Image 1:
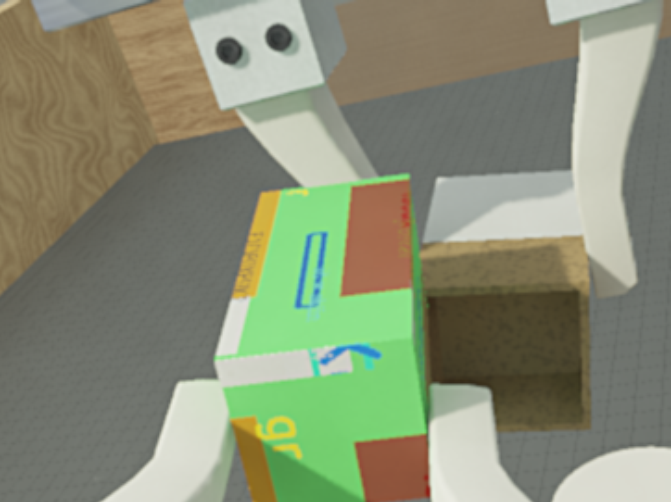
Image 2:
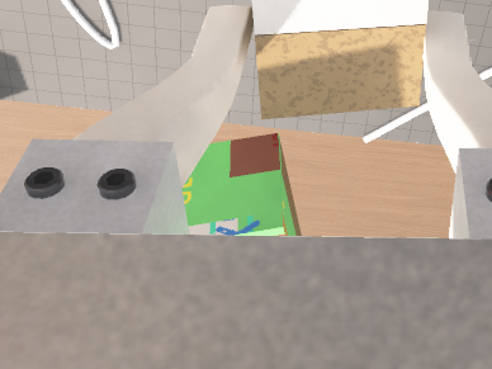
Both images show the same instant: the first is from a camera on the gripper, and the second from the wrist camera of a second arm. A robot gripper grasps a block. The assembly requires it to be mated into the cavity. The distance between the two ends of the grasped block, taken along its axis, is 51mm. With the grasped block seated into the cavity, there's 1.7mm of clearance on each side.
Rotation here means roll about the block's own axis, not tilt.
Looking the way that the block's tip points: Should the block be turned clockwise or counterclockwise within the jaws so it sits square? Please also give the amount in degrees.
clockwise, 9°
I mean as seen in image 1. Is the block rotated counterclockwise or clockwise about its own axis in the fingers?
counterclockwise
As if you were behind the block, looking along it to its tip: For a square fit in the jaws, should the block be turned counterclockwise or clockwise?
clockwise
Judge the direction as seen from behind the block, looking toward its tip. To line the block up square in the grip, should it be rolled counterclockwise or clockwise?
clockwise
